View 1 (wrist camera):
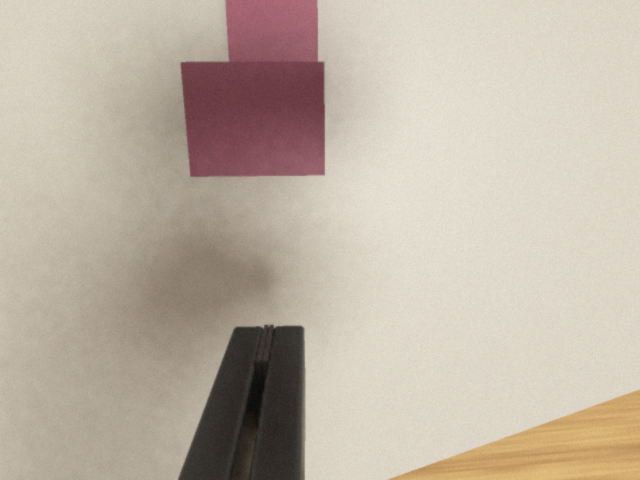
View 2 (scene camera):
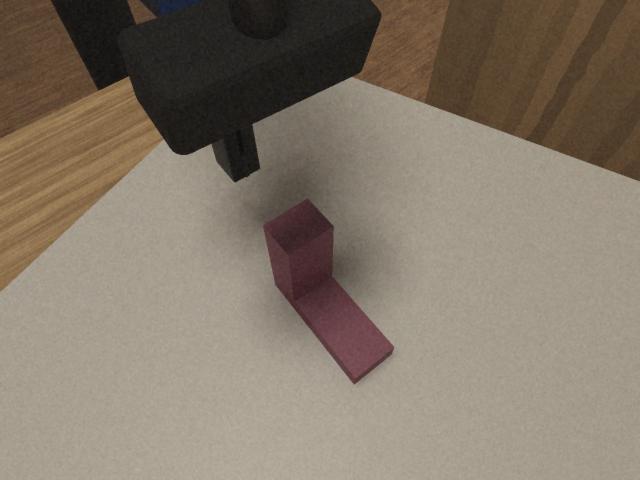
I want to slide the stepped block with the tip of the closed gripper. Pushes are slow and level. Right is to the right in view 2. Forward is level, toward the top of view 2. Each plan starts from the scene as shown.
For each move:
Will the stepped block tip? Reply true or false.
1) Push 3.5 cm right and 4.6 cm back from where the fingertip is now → false
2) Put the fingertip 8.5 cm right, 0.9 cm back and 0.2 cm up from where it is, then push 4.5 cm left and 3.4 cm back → true
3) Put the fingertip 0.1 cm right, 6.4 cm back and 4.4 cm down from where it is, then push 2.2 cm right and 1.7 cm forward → false
